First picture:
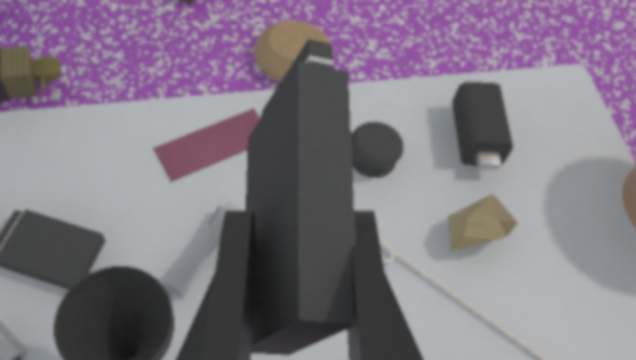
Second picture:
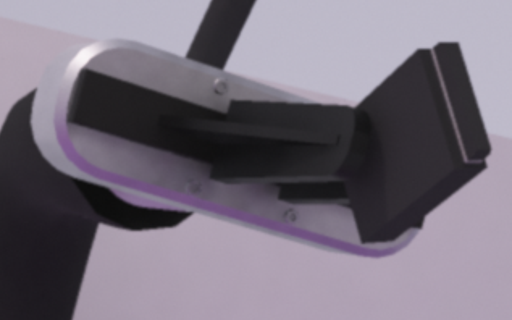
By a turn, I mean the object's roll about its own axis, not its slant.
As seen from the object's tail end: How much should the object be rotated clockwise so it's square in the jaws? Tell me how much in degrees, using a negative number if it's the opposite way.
-20
